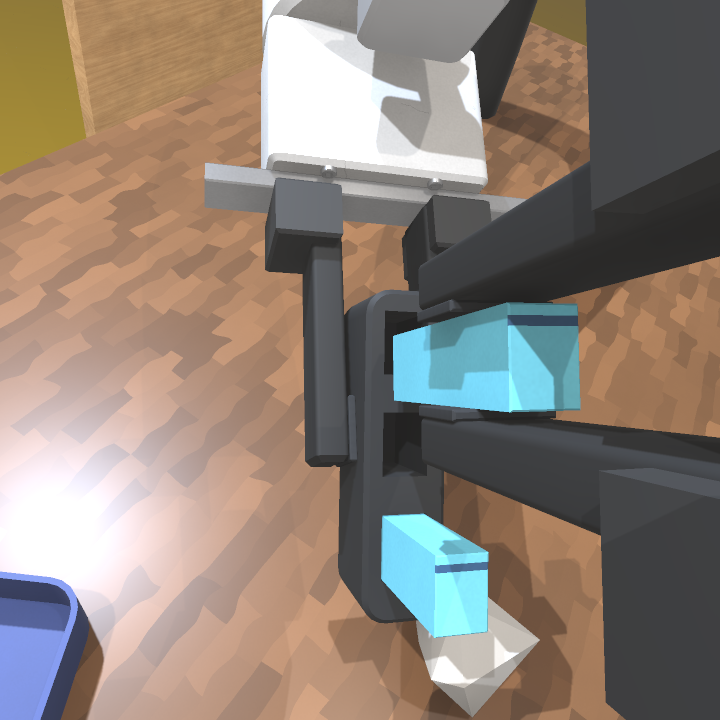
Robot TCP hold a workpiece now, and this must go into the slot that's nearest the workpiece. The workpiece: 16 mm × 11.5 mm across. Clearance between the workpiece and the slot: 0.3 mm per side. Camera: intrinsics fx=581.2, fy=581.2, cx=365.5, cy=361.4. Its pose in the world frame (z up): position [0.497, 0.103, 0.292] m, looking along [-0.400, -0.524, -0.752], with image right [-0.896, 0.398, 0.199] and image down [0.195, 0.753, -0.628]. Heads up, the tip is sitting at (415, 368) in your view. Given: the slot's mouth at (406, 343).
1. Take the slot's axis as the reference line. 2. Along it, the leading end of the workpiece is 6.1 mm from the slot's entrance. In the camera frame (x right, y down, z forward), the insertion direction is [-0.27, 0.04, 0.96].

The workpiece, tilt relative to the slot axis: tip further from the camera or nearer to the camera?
further
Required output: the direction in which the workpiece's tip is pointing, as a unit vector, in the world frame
[-0.18, -0.57, -0.80]
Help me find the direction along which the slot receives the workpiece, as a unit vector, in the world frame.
[-0.14, -0.58, -0.80]
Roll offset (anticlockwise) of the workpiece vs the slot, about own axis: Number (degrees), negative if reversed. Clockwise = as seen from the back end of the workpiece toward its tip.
+2
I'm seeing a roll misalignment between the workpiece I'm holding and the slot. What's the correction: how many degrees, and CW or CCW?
2° CW
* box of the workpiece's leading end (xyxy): [392, 336, 437, 400]
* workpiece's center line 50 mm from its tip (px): (507, 360)
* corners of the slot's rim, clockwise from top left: (385, 310), (428, 312), (428, 375), (384, 374)
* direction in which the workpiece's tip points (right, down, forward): [-0.23, 0.04, 0.97]
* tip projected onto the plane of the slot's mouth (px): (407, 368)
